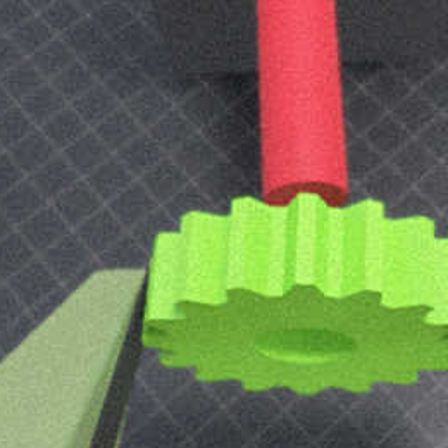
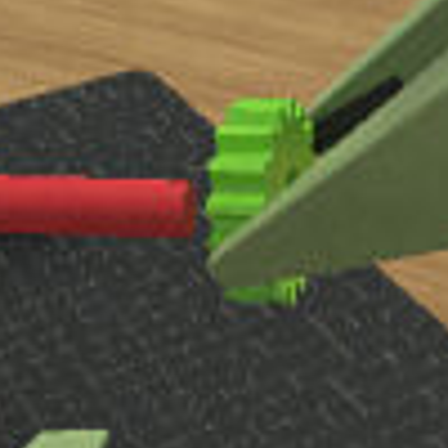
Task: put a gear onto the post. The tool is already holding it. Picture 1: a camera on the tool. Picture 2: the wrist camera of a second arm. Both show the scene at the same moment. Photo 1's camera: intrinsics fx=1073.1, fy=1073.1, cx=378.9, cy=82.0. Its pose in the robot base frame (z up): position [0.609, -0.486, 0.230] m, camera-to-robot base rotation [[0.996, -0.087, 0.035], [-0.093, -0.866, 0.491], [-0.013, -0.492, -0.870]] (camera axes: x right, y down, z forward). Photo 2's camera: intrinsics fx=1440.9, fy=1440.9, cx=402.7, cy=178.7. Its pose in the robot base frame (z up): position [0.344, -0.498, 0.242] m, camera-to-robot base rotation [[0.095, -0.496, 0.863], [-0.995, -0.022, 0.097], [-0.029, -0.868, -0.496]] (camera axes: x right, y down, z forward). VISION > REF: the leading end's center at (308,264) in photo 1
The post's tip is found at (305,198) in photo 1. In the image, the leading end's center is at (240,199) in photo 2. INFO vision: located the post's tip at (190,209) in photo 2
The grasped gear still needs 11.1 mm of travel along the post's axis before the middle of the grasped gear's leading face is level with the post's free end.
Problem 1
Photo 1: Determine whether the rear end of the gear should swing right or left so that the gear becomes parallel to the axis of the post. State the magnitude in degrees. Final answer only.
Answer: 5 degrees right
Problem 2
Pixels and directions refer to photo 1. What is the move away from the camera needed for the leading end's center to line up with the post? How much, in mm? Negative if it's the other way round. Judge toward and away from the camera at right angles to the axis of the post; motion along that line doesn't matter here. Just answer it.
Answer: +2.8
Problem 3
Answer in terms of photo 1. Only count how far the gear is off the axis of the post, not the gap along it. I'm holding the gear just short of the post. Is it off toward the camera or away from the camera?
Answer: It's off toward the camera.
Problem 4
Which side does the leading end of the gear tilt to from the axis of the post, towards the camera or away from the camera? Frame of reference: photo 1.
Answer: away
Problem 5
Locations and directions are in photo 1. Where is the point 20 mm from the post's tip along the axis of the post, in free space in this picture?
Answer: (313,333)
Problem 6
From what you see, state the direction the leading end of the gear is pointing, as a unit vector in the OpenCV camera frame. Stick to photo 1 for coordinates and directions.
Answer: [0.00, -0.84, 0.54]
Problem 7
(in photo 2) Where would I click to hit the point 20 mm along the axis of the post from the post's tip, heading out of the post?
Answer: (282,212)
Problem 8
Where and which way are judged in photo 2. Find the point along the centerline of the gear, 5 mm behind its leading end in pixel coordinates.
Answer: (263,200)
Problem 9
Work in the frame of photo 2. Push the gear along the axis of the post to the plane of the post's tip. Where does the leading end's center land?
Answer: (189,198)
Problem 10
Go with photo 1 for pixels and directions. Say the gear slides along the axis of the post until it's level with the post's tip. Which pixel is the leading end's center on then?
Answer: (305,190)
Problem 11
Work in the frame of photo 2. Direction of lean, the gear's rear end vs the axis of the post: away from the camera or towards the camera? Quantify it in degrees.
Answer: 6 degrees towards
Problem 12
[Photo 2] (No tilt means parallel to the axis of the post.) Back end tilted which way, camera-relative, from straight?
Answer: Toward the camera.
